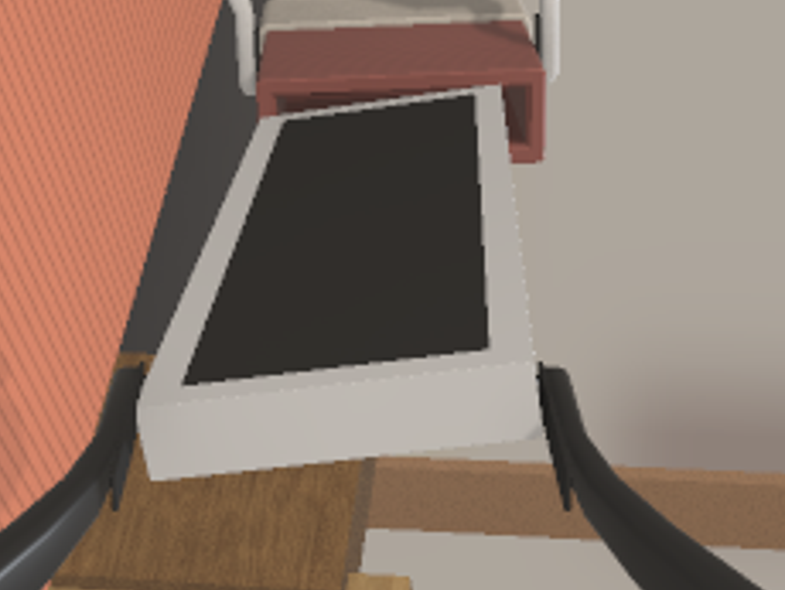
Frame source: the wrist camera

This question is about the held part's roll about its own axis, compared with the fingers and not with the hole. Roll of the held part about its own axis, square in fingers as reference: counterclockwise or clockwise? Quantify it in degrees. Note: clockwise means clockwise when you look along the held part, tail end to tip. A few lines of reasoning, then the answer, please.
Across its tip, its midline runs from (265, 141) to (503, 108)
Square in the fingers, that would run from (263, 123) to (504, 127)
So it's rolled about 9° counterclockwise
Final answer: counterclockwise, 9°
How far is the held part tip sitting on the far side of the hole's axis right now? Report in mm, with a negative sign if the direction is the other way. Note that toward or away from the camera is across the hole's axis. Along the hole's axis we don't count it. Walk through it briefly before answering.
Tip at (383, 125), hole at (402, 122)
Gap along the axis ≈ 2.0 mm
Pushed straight in, it lands at (383, 122)
Its miss has a component of 2.2 px toward the camera
Scale that way ≈ 4.51 px/mm
Offset = 2.2 / 4.51 = 0.5 mm
Final answer: -0.5
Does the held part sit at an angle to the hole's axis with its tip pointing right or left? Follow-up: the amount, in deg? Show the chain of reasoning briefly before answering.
Tip at (383, 125)
50 mm back along its center line: (371, 202)
If it were straight, that would be at (390, 213)
The difference has a component of 17.8 px left
At about 5.57 px/mm, that's 17.8 / 5.57 = 3.2 mm
Its tail end leans asin(3.2 / 50) = 4° that way, so its tip points right
Final answer: right, 4°
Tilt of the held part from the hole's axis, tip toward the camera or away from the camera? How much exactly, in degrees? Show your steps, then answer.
If it were straight, the held part would be seen about 18° from end-on
It's seen about 16° from end-on
Its tail end leans 18 - 16 = 2° toward the camera, so its tip points away from the camera
Final answer: away, 2°
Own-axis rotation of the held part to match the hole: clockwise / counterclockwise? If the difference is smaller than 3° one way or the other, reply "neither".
clockwise
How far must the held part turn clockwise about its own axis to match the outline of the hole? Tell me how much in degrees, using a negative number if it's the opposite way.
7
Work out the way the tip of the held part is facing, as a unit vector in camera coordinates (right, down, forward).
[0.07, -0.39, 0.92]
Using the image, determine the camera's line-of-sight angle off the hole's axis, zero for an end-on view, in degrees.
18°
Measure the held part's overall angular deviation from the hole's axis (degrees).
5°
